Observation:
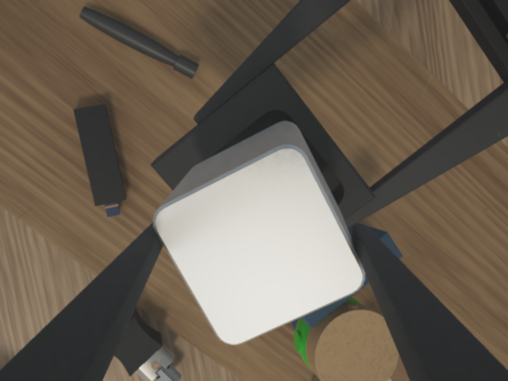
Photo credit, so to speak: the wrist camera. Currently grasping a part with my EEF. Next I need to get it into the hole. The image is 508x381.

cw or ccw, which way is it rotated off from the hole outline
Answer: cw
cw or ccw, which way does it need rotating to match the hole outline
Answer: ccw
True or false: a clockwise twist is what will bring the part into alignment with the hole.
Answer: False
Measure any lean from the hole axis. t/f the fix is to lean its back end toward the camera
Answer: false
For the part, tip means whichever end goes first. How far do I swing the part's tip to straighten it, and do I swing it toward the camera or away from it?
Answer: 2.3°, toward the camera
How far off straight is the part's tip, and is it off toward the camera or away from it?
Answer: 2.3°, away from the camera
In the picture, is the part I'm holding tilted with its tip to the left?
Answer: No
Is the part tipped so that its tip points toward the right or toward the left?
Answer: Its tip points toward the right.
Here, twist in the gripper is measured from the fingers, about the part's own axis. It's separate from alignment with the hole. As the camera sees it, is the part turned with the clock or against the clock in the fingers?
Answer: against
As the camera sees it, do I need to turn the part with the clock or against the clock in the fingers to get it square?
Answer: with
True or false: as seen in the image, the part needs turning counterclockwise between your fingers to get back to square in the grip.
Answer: False
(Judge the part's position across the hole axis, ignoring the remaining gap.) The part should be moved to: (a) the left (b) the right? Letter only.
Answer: b
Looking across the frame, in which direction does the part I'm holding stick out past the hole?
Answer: To the left.
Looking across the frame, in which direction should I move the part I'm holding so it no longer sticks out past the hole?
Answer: To the right.
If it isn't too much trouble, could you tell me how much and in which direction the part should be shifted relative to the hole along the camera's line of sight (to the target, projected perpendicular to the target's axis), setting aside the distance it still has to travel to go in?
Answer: 2.0 mm away from the camera
